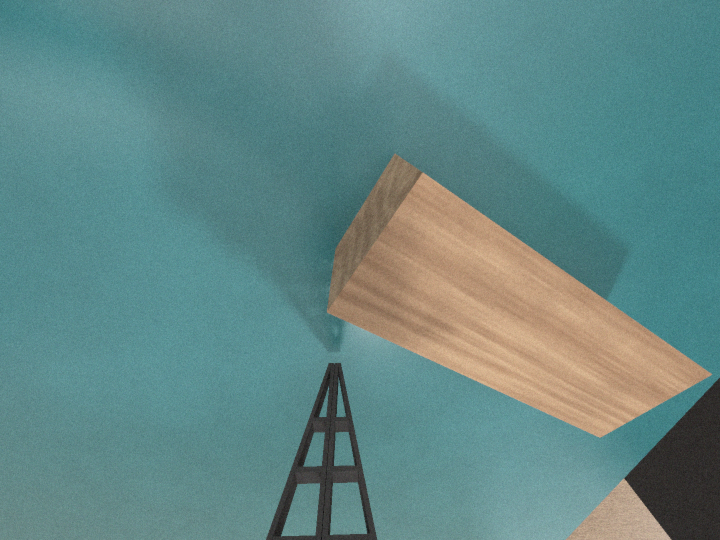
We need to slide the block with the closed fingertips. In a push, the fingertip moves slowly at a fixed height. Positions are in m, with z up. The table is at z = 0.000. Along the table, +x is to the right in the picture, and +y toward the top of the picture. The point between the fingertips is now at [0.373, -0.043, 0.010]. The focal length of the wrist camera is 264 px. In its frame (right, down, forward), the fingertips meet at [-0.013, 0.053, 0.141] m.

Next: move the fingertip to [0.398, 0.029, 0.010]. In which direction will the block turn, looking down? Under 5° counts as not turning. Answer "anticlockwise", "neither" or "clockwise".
clockwise

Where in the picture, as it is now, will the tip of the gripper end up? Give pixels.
[389, 243]

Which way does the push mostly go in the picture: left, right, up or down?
up

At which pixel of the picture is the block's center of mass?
[504, 305]

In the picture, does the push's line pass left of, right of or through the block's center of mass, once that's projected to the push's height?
Left of it
